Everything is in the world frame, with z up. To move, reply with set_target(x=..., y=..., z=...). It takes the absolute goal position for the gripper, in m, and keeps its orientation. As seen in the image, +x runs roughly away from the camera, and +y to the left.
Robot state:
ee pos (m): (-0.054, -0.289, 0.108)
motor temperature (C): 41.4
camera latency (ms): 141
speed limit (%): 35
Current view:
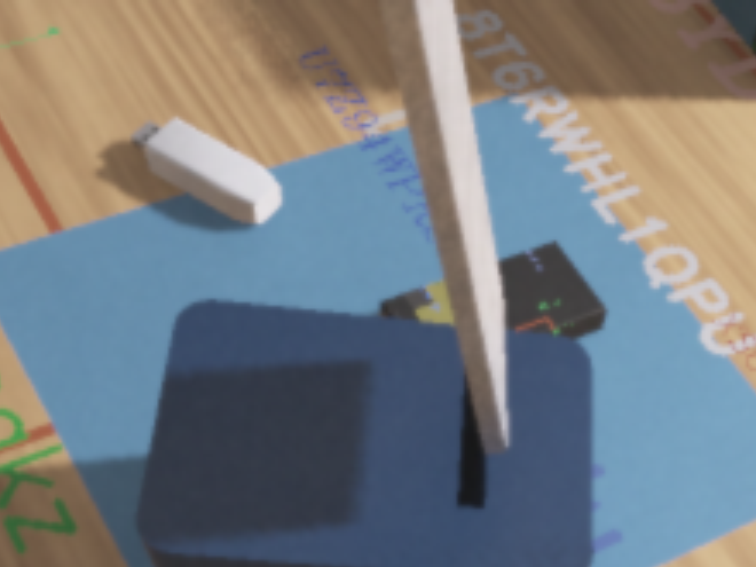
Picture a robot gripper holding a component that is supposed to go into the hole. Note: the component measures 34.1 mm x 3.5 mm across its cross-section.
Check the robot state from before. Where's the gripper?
(-0.054, -0.289, 0.108)

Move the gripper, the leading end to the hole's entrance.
set_target(x=-0.055, y=-0.287, z=0.096)
